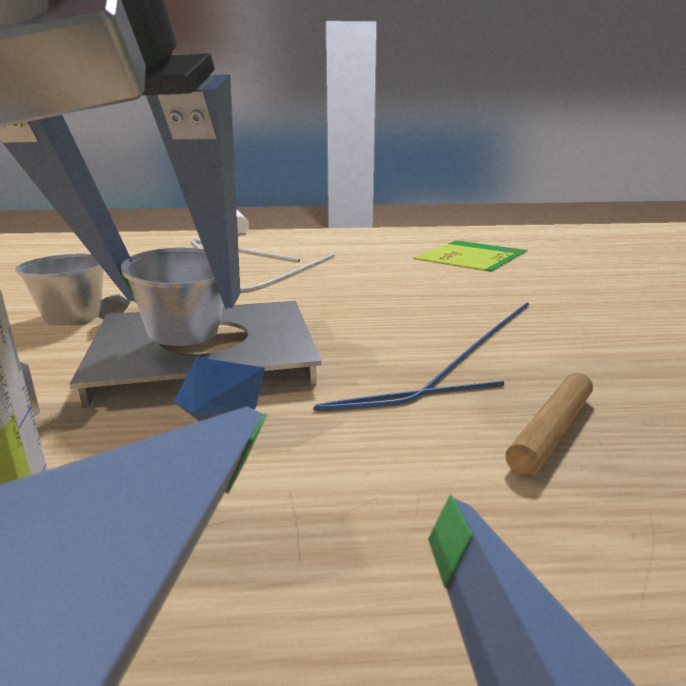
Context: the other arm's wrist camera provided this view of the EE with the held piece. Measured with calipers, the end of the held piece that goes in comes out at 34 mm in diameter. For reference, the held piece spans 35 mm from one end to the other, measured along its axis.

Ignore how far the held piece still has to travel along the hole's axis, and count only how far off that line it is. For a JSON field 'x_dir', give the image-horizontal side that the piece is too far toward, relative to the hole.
left
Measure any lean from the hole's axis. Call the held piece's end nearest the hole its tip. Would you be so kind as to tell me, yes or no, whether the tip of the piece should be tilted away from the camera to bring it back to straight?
No
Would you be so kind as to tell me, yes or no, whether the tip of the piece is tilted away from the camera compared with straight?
Yes
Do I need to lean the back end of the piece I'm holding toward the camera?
No.
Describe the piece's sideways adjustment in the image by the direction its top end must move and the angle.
Left, 3°
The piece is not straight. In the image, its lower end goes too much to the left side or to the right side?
left
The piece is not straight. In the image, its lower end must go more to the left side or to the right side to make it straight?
right
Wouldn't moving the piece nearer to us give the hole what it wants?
No
